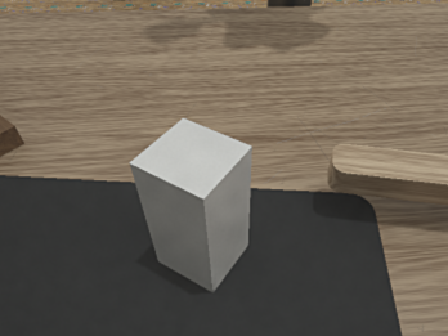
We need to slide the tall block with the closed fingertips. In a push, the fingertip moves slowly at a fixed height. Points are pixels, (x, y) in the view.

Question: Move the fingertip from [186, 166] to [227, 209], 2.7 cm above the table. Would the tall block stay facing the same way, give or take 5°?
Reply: No
